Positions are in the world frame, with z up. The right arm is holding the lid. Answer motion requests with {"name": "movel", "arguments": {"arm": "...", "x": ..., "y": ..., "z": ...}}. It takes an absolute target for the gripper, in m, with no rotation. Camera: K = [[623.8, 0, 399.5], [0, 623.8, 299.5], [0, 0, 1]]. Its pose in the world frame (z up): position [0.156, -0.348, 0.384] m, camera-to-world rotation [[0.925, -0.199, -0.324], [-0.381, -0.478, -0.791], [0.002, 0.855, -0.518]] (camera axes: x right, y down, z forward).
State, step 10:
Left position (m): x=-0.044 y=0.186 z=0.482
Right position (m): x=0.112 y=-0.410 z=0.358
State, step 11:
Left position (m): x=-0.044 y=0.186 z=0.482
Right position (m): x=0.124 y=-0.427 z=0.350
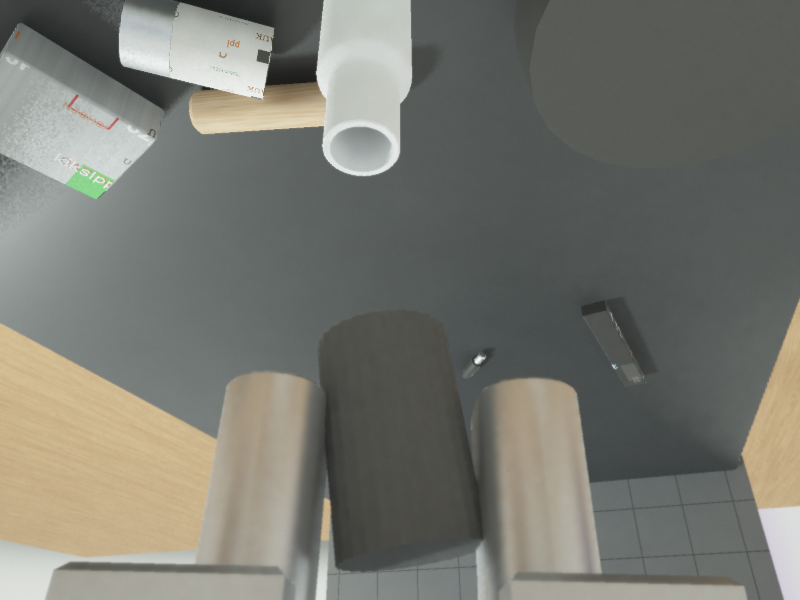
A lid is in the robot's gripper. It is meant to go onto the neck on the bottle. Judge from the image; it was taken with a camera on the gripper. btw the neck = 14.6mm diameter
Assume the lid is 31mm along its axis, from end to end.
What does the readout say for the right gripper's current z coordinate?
0.350

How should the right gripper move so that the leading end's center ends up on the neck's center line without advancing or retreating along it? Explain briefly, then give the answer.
Now at x=0.124 y=-0.427 z=0.350
Move by x=-0.004 y=0.002 z=0.000
x: 0.124 - 0.004 = 0.120
y: -0.427 + 0.002 = -0.425
z: 0.350 + 0.000 = 0.350
Answer: {"name": "movel", "arguments": {"arm": "right", "x": 0.120, "y": -0.425, "z": 0.350}}
